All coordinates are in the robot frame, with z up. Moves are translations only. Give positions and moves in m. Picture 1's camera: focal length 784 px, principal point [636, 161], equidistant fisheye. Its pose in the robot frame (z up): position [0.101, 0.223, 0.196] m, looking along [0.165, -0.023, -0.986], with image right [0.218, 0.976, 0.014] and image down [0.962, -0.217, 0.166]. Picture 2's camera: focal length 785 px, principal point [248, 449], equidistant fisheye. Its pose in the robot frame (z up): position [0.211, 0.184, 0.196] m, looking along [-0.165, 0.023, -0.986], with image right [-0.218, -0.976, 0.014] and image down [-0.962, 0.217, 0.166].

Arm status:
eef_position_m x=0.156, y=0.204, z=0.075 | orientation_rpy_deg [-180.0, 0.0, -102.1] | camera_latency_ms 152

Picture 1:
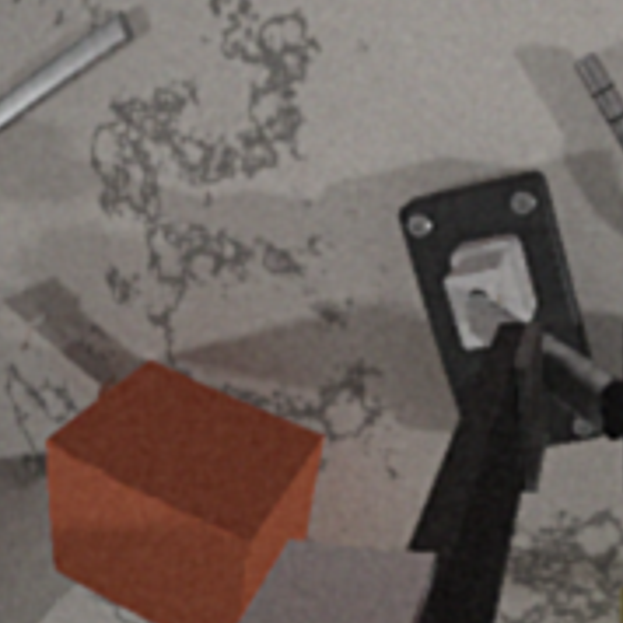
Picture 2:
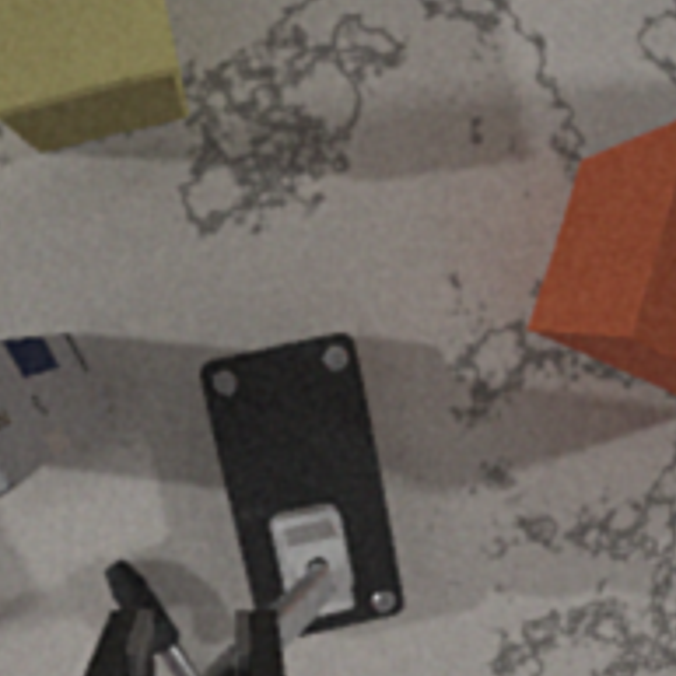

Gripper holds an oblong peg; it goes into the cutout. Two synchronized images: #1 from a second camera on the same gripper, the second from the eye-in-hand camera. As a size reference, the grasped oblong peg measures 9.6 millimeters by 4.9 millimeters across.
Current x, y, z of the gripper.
x=0.156, y=0.204, z=0.075
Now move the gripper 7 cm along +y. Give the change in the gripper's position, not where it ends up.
x=0.000, y=0.070, z=0.000
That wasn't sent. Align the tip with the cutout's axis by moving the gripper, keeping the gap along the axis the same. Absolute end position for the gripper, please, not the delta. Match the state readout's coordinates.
x=0.156, y=0.204, z=0.075
